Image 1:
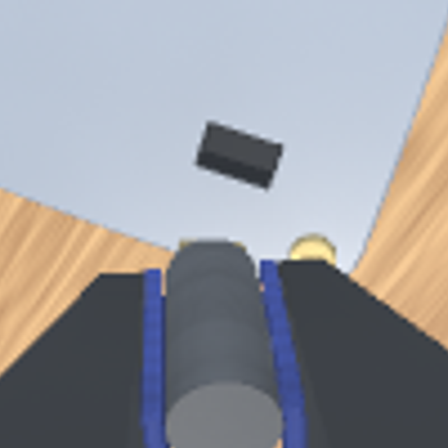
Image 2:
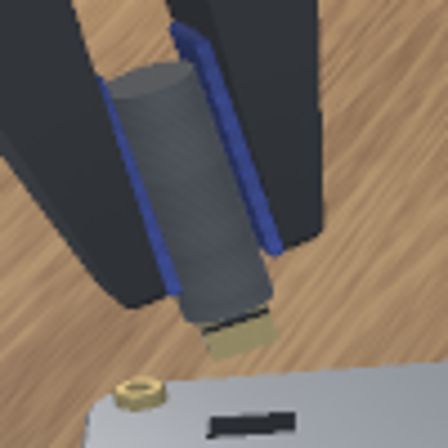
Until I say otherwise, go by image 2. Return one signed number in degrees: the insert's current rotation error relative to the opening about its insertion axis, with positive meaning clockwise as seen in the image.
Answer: -11

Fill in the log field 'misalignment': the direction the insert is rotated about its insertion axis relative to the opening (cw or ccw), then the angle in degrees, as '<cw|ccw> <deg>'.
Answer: ccw 11

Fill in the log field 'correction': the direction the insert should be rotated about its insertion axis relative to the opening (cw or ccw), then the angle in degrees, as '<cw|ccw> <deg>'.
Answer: cw 11

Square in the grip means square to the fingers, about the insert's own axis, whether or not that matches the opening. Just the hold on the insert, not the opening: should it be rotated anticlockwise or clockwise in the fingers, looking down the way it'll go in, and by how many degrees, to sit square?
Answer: Anticlockwise, 9°

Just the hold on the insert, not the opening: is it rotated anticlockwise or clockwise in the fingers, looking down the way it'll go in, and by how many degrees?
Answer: Clockwise, 9°

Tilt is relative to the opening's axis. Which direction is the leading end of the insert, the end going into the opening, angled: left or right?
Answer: right

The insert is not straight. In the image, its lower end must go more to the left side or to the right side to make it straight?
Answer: left

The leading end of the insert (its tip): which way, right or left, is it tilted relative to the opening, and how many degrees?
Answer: Right, 12°

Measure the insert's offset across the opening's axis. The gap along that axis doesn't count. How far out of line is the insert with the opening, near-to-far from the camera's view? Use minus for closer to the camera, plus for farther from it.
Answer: +10.7 mm

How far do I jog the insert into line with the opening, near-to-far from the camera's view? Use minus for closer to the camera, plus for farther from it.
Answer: -10.7 mm

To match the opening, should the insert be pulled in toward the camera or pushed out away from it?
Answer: Pulled in
